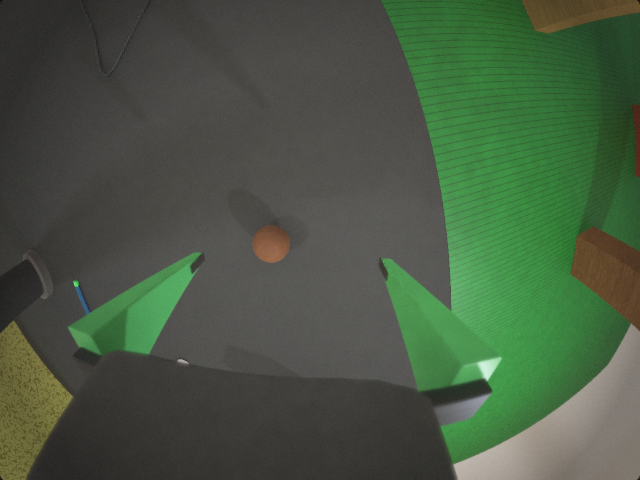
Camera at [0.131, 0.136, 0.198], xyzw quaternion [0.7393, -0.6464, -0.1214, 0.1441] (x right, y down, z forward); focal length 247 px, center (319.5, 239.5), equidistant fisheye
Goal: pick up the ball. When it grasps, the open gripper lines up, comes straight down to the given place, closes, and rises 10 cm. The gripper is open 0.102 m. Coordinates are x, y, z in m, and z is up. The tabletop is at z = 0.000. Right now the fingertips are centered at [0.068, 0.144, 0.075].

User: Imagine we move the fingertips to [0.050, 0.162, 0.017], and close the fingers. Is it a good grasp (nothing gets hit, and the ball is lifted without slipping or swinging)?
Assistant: Yes

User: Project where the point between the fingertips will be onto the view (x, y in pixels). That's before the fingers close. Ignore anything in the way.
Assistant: [272, 244]

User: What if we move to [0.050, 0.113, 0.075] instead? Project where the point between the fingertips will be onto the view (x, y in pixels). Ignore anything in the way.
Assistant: [339, 292]

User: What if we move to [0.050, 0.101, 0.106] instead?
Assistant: [366, 328]

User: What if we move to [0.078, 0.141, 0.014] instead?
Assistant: [302, 213]

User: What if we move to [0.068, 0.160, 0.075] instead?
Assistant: [260, 255]
